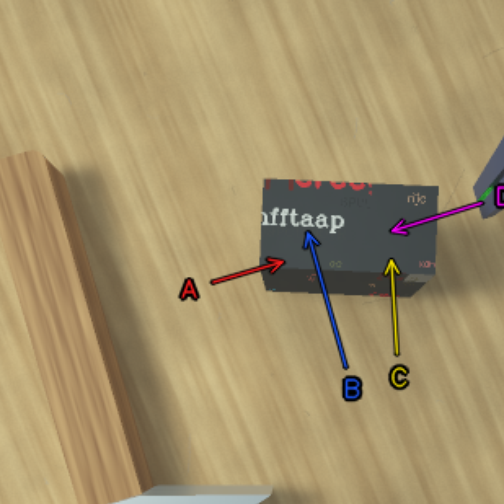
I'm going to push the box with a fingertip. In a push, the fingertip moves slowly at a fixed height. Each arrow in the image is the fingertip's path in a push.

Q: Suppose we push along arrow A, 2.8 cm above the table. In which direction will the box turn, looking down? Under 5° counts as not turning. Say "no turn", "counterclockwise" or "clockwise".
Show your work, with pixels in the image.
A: The push goes from (212, 282) to (282, 262).
In the image, it goes mostly right.
The center of mass is at (343, 243).
The push's line passes through the center of mass.
Pushing right, through the center of mass, slides it with almost no turn.
Answer: no turn
